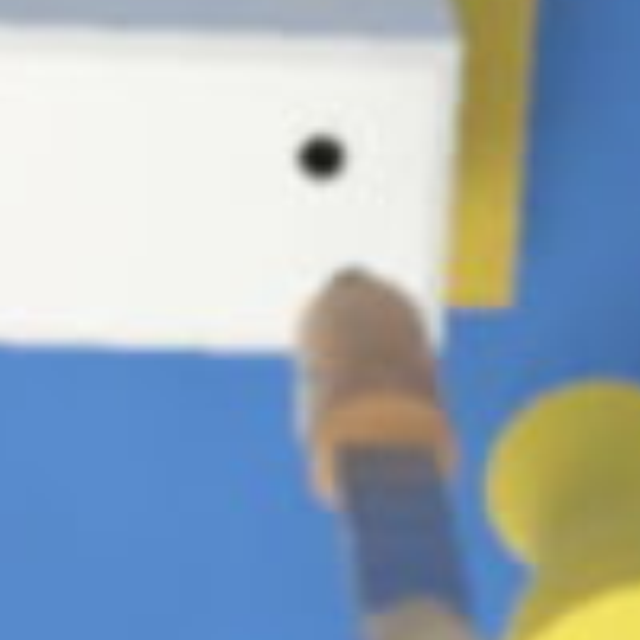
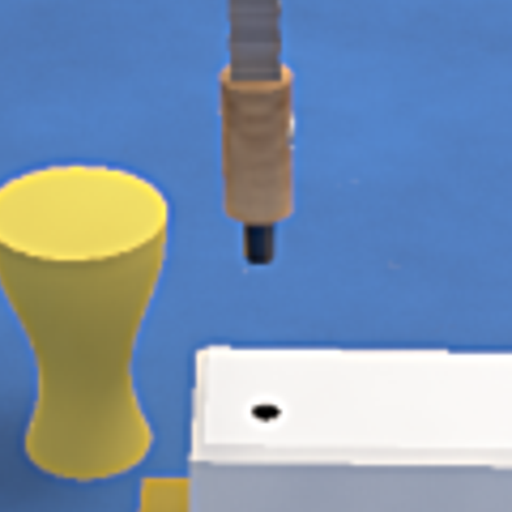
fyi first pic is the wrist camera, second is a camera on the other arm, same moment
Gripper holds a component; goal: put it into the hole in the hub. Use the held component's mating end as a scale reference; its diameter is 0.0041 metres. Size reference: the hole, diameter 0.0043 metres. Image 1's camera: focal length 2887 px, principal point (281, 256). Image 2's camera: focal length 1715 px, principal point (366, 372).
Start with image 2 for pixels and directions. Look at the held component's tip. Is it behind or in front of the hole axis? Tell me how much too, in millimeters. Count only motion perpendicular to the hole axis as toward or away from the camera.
0.4 mm behind
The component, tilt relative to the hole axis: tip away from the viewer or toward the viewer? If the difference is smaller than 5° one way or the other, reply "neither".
neither
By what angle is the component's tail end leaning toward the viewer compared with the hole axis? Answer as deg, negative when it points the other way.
0
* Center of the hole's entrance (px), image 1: (321, 158)
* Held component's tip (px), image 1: (351, 291)
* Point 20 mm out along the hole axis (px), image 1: (330, 255)
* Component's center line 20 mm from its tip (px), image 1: (375, 415)
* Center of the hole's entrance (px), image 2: (265, 412)
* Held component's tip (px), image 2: (259, 257)
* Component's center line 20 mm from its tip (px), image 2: (256, 122)
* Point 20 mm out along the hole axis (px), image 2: (268, 293)
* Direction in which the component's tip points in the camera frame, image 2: [-0.02, 0.81, 0.59]
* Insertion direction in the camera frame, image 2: [-0.05, 0.81, 0.59]
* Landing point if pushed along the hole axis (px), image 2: (256, 410)
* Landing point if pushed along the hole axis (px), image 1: (338, 163)
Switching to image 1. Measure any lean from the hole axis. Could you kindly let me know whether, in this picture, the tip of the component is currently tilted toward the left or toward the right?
The tip is tilted toward the left.
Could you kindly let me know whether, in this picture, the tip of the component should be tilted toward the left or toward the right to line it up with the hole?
The tip should be tilted toward the right.
